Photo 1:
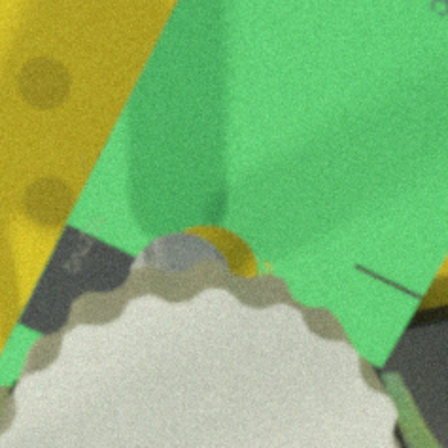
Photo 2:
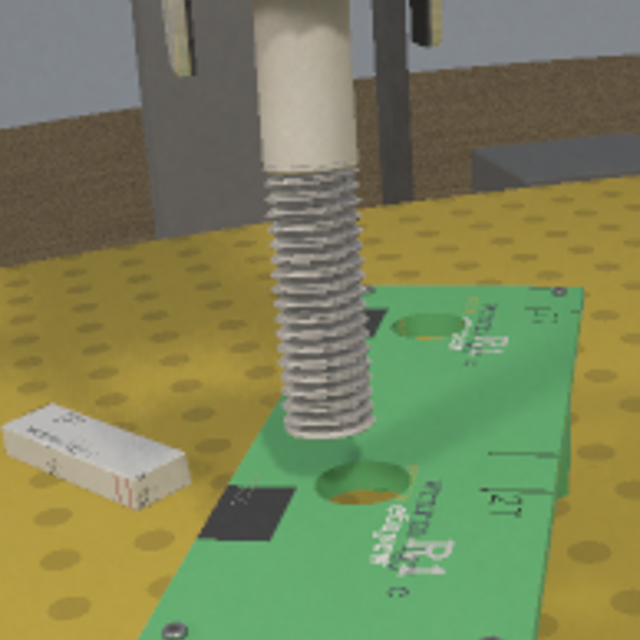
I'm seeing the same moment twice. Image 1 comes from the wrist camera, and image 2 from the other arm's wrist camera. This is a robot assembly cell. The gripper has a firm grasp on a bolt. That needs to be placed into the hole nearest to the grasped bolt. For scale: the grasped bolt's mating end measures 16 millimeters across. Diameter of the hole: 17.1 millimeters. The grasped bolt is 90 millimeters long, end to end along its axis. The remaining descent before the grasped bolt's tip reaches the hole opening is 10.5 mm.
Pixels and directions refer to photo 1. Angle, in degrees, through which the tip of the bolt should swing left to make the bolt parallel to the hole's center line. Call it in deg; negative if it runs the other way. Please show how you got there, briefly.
Tip at [179, 280]
50 mm back along its center line: [188, 370]
If it were straight, that would be at [175, 412]
The difference has a component of 12.7 px right
At about 8.34 px/mm, that's 12.7 / 8.34 = 1.5 mm
Its back end leans asin(1.5 / 50) = 2° that way, so its tip points left
Answer: -2
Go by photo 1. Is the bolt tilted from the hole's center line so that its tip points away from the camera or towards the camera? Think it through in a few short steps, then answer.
Tip at [179, 280]
50 mm back along its center line: [188, 370]
If it were straight, that would be at [175, 412]
The difference has a component of 40.9 px towards the camera
At about 7.69 px/mm, that's 40.9 / 7.69 = 5.3 mm
Its back end leans asin(5.3 / 50) = 6° that way, so its tip points away from the camera
Answer: Away
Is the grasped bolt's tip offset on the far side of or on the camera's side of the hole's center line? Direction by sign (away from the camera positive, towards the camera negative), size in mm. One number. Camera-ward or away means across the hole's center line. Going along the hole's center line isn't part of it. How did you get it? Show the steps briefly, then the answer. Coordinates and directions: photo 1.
Photo 1: tip at [179, 280], hole at [206, 275]
Photo 2: tip at [330, 426], hole at [362, 482]
Let g be the gap along the axis, d the offset away from photo 1's camera, and s the offset to the right in photo 1
s ≈ -4.4 mm
In photo 1 it looks 0.7 mm out along the axis: 0.31 g + 0.95 d + 0.03 s = 0.7
In photo 2 it looks 10.1 mm out along the axis: 0.89 g - 0.44 d + 0.11 s = 10.1
Solving: g = 10.6 mm, d = -2.6 mm
Answer: -2.6
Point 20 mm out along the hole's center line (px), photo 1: [208, 317]
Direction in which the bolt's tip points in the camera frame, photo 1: [-0.06, -0.20, 0.98]
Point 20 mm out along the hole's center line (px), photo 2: [354, 377]
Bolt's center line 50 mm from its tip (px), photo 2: [309, 138]
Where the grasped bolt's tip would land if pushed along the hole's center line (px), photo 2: [334, 480]
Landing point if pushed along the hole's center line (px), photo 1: [180, 260]
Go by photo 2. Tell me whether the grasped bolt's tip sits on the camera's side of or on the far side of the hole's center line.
Far side
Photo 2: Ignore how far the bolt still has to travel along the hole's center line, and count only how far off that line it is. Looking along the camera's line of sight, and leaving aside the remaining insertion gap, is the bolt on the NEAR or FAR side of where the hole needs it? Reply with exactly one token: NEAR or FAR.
FAR
